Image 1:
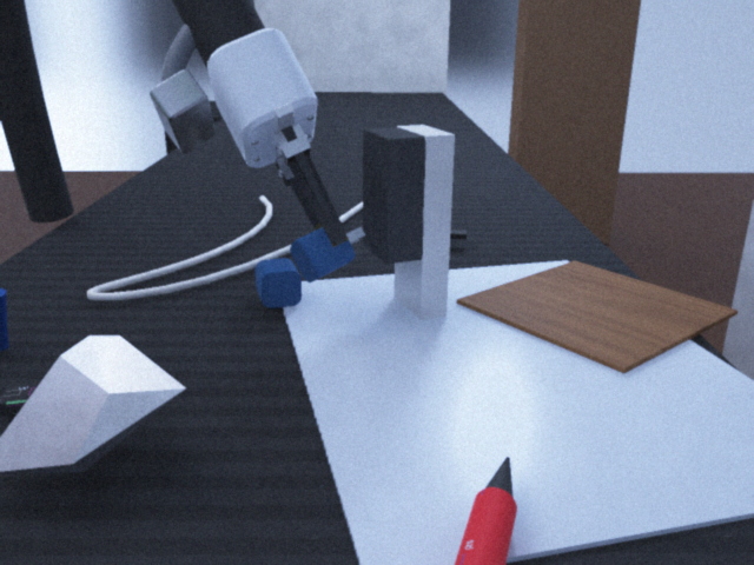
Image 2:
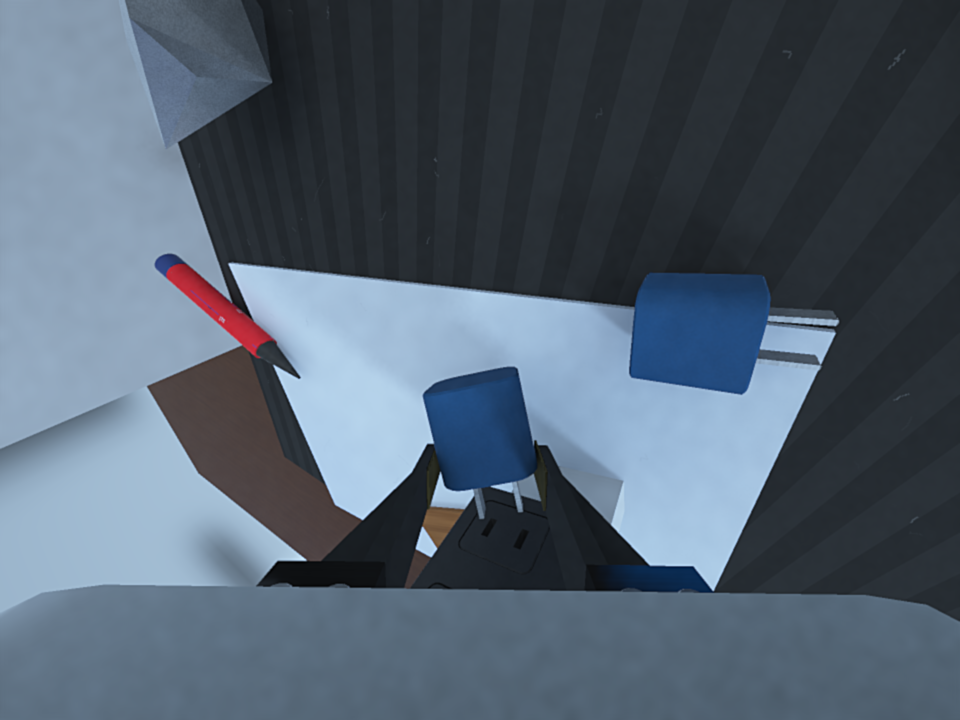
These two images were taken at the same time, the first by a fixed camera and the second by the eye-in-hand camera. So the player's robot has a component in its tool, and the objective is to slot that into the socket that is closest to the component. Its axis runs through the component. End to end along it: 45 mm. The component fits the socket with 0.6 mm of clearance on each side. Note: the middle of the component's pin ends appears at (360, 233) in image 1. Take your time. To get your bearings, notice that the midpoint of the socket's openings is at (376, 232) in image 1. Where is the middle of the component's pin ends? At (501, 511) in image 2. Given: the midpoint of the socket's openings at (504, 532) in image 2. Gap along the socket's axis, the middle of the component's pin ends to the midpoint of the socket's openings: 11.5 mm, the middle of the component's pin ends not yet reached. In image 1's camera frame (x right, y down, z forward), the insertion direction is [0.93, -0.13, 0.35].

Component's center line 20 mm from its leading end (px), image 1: (335, 245)
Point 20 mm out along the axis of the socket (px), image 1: (348, 235)
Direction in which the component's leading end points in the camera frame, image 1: [0.81, -0.44, 0.40]
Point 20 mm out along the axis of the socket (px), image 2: (494, 491)
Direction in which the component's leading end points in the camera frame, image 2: [0.21, 0.97, 0.12]
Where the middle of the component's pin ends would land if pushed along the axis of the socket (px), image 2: (507, 534)
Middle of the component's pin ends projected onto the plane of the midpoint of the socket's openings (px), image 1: (375, 231)
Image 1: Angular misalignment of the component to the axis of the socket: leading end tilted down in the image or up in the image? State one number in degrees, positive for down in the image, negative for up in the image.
-19
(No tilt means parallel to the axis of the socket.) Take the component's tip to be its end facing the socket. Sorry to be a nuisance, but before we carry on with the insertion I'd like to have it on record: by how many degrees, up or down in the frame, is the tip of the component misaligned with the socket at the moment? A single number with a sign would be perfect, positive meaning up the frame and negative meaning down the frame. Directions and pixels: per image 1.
+19°
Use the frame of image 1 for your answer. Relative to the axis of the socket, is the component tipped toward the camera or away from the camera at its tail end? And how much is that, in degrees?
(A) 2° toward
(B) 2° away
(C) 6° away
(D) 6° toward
D
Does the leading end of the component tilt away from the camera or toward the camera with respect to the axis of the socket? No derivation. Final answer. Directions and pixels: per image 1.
Away
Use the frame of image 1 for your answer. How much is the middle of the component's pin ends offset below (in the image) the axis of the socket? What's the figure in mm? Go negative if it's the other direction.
0
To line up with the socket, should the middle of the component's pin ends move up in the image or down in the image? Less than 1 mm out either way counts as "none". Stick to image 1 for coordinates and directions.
none
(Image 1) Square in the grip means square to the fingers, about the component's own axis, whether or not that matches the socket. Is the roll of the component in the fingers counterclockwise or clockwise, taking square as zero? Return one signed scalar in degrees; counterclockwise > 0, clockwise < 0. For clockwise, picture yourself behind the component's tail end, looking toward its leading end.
-3
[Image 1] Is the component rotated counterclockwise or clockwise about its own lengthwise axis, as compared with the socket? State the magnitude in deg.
Counterclockwise, 30°
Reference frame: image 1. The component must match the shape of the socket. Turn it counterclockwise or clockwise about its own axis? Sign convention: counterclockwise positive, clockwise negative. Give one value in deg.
-30
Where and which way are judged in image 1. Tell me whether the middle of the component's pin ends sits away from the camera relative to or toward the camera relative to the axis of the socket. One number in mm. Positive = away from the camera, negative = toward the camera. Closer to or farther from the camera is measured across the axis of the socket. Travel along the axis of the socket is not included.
1
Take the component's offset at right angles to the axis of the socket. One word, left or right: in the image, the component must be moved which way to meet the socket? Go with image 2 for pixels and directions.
left
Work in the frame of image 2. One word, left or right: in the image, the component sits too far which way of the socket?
right
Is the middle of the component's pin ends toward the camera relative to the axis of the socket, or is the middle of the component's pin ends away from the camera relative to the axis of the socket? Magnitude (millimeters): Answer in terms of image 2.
Toward, 1 mm
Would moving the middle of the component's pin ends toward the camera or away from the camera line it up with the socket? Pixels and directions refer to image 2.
Away
